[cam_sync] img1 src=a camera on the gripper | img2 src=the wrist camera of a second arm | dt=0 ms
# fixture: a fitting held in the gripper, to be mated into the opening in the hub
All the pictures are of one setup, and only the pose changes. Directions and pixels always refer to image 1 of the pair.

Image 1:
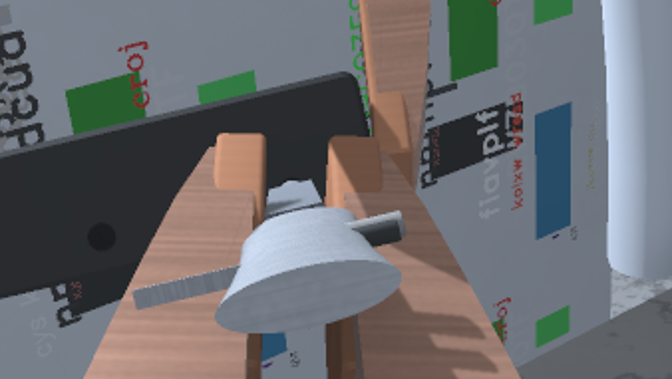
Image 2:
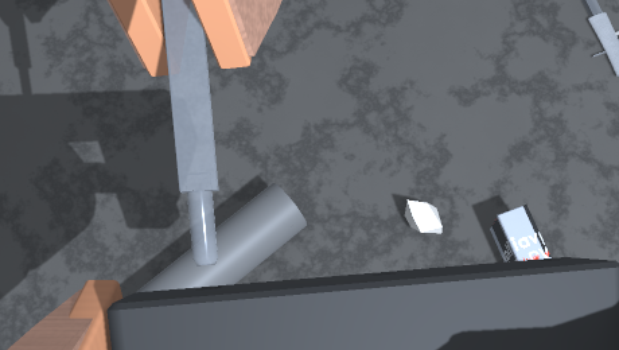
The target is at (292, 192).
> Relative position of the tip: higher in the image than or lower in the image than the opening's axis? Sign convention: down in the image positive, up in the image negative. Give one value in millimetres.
0

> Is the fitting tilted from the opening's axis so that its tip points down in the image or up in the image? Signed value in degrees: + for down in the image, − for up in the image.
0.0

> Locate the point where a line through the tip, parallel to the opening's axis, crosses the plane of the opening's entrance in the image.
(292, 191)

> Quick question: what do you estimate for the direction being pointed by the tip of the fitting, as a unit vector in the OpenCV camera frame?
[0.00, -0.06, 1.00]

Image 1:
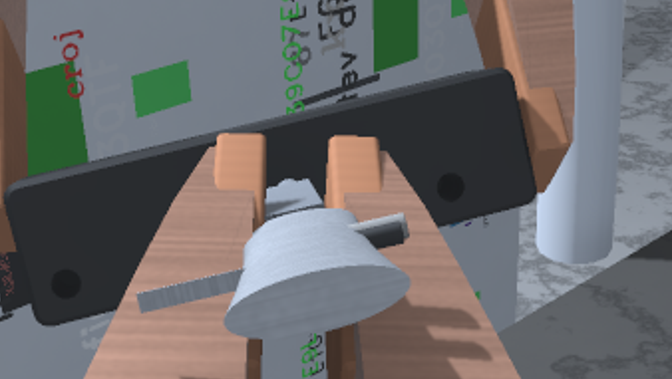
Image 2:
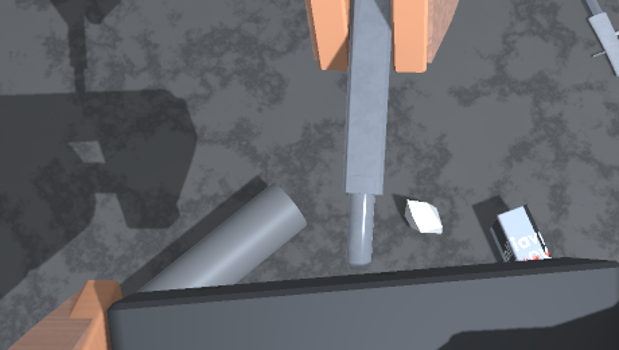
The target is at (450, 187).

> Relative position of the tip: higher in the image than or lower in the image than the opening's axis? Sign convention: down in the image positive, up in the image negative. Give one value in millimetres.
0

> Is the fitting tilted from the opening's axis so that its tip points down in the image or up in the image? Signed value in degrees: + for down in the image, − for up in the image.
+0.2

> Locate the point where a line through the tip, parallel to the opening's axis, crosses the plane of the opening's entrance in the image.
(287, 191)

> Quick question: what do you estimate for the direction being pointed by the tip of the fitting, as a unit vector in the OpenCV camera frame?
[-0.01, -0.07, 1.00]
